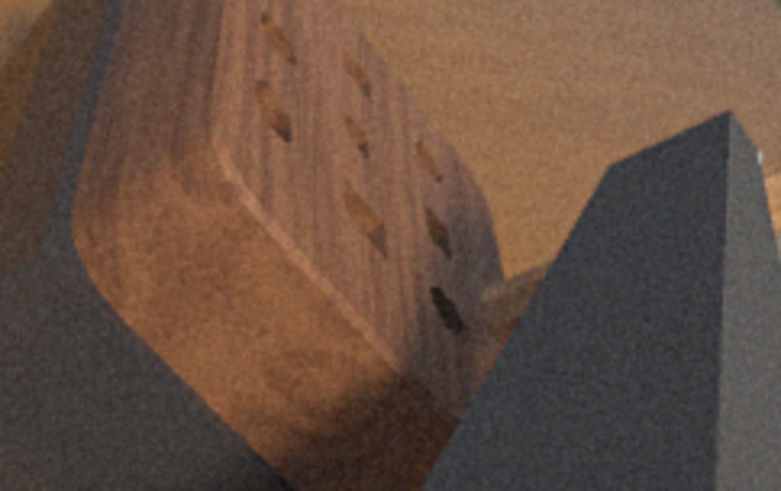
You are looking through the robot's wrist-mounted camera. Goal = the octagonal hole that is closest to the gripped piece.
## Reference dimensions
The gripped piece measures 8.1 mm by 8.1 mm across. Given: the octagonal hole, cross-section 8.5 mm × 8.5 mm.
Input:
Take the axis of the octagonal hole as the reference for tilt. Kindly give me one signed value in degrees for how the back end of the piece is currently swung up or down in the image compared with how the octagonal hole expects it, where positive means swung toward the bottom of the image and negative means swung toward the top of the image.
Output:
+7.3°
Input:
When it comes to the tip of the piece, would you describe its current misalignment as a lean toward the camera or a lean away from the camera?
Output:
Away
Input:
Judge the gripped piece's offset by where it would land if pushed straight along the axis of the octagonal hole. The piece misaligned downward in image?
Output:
Yes
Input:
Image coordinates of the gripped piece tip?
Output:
(498, 318)
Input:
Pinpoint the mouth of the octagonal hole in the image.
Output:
(450, 315)
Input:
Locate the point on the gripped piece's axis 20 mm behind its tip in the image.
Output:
(627, 262)
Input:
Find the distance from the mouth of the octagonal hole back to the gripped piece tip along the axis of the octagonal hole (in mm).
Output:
4.5
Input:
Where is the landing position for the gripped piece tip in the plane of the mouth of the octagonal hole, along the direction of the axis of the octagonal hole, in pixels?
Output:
(470, 335)
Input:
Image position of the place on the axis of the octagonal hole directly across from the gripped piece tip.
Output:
(478, 298)
